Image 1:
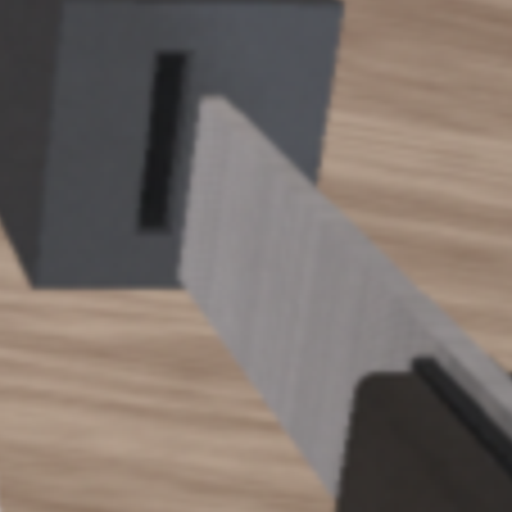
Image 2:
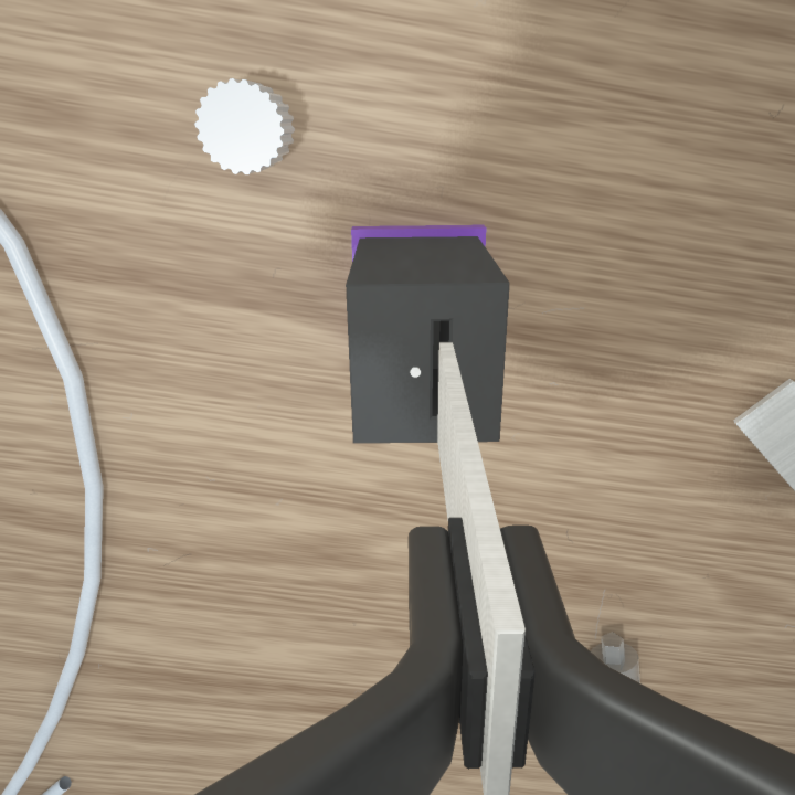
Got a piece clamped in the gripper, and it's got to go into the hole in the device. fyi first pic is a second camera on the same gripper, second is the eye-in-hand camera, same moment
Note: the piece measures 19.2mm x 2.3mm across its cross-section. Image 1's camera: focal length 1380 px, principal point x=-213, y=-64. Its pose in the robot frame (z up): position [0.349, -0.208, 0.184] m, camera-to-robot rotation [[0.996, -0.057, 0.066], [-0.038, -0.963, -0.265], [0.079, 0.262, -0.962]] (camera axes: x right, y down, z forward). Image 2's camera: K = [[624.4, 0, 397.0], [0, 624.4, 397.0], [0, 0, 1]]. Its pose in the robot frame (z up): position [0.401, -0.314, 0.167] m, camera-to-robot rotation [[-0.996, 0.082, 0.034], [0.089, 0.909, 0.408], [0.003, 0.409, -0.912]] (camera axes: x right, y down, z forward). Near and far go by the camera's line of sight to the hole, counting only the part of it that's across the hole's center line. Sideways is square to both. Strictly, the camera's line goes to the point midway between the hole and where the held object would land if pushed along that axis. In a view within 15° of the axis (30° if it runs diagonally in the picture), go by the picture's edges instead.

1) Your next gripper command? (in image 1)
It's lined up and straight, so guide it straight in.
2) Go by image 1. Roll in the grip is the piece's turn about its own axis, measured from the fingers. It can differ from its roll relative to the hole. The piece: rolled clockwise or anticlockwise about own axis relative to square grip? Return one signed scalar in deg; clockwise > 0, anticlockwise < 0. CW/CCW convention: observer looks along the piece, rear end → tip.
0.0
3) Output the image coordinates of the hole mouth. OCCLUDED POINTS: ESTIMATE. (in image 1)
x=163, y=144
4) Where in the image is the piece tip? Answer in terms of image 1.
x=200, y=188
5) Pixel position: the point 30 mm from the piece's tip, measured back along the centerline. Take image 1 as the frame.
x=344, y=360
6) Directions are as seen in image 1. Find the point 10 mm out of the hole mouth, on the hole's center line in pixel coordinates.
x=197, y=186
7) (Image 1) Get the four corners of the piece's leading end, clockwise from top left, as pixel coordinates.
x=200, y=96, x=223, y=97, x=200, y=277, x=177, y=277
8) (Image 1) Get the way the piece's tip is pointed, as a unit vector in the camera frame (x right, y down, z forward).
[-0.08, -0.26, 0.96]
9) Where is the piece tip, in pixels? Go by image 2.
x=444, y=393
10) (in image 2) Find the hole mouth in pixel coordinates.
x=440, y=371
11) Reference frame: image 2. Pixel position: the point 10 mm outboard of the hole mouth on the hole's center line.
x=444, y=392
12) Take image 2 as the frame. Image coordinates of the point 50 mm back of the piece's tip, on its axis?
x=478, y=584
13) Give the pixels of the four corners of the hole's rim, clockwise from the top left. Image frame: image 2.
x=433, y=322, x=449, y=321, x=447, y=417, x=432, y=417
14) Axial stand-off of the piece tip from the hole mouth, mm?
10.6 mm
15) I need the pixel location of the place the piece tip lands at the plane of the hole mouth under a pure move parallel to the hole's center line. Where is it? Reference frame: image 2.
x=440, y=371
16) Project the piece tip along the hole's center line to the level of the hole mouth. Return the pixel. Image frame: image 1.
x=163, y=144
